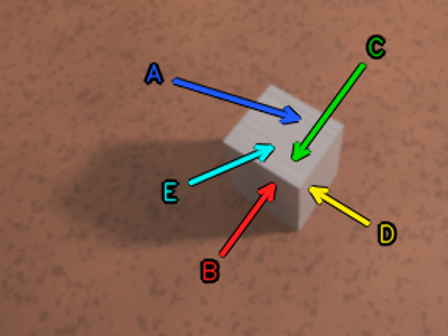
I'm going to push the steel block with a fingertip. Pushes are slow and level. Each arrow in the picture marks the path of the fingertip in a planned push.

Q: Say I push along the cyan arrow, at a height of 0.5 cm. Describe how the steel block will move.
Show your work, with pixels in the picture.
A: The push goes from (190, 182) to (270, 148).
In the picture, it goes mostly right.
The center of mass is at (285, 159). Projected to the push's height, it's at (285, 176).
The push's line passes above the center of mass.
Pushing right, above the center of mass, turns it clockwise.
Answer: It slides, and turns clockwise by about 35° (seen from above).
